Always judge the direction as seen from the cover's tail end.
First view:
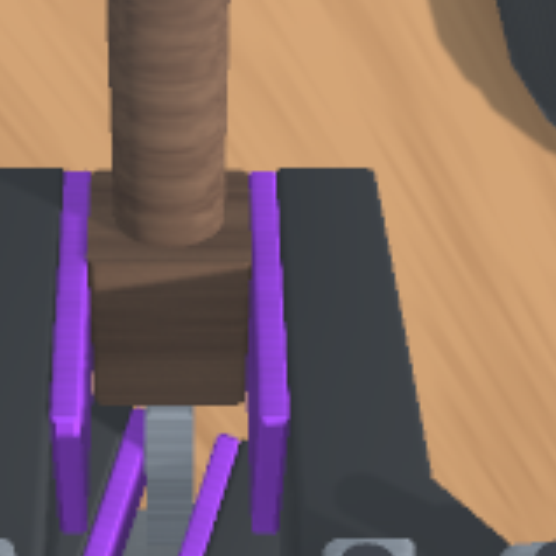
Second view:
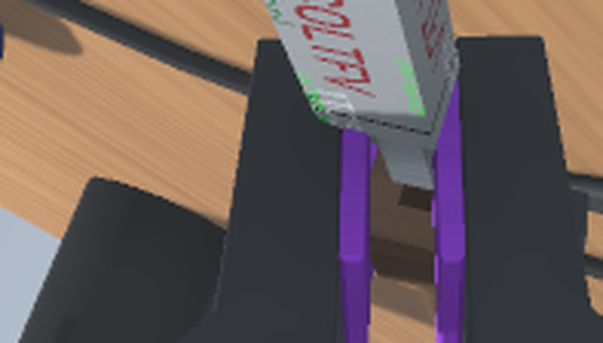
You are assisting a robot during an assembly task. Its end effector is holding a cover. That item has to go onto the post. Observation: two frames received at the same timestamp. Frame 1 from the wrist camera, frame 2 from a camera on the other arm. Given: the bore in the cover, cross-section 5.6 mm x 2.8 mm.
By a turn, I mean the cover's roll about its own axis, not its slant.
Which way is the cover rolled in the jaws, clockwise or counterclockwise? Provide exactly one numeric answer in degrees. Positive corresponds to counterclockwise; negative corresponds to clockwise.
0
